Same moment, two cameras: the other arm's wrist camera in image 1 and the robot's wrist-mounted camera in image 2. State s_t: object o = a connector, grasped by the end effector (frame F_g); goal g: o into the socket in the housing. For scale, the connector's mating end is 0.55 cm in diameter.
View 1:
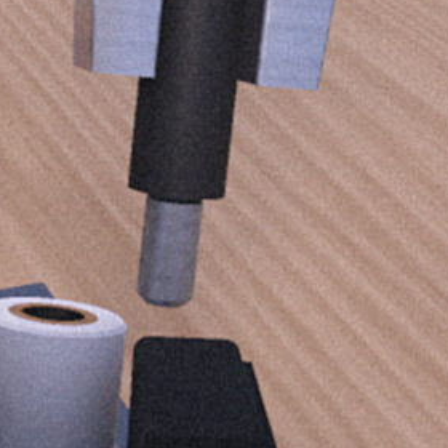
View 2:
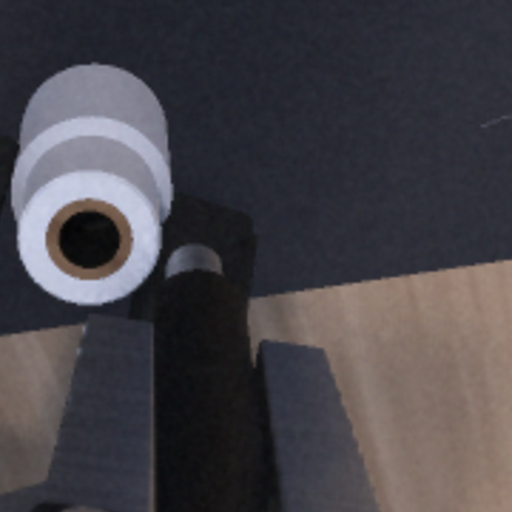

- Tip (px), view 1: [163, 302]
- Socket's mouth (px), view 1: [53, 313]
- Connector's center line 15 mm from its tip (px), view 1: [180, 149]
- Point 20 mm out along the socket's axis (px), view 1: [73, 108]
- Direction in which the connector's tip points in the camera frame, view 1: [-0.08, 0.99, 0.13]
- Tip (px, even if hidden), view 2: [194, 266]
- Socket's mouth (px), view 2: [89, 239]
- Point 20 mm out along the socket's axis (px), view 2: [85, 320]
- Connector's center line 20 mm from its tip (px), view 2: [199, 358]
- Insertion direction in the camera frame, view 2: [-0.02, -0.25, 0.97]
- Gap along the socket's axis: 2.0 mm
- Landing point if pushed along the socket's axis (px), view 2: [193, 258]
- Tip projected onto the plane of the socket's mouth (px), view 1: [161, 322]

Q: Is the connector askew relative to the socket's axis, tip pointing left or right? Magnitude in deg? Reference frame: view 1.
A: 0°

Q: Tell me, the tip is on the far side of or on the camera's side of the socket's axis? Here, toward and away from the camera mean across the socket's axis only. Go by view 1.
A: Far side

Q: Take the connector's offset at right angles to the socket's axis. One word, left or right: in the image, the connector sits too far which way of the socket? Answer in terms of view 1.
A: right

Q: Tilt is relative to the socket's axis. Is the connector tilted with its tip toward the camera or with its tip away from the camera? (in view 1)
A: It's tilted 2° with its tip away from the camera.

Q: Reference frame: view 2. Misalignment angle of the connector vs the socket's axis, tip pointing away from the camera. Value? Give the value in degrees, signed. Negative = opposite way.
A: -2

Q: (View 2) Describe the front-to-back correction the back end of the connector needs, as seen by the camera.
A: Leaning toward the camera
